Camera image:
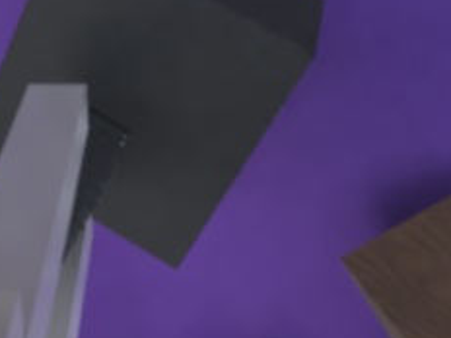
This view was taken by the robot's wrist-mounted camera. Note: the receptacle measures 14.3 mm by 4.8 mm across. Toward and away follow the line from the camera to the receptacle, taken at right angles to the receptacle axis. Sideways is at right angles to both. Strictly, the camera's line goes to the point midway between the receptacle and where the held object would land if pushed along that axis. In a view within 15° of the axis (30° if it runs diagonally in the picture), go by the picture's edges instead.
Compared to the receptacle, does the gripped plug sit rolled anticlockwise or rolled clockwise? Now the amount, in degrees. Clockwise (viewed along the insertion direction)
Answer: 0.0°
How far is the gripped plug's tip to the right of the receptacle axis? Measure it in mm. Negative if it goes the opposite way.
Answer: 0
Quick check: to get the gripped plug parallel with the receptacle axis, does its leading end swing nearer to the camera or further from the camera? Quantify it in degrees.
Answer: 0.1° nearer
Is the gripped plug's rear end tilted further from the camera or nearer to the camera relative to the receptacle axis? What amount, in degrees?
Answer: 0.1° nearer
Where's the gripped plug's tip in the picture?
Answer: (94, 123)
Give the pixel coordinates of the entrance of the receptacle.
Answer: (95, 121)
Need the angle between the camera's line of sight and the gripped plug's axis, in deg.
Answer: 37.9
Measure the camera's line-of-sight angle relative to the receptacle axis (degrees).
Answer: 37.9
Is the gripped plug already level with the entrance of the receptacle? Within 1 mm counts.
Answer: Yes
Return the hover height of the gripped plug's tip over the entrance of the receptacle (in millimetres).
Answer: 1
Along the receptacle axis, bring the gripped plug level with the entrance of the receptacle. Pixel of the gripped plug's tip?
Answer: (95, 121)
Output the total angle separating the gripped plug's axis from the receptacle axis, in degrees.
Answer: 0.1
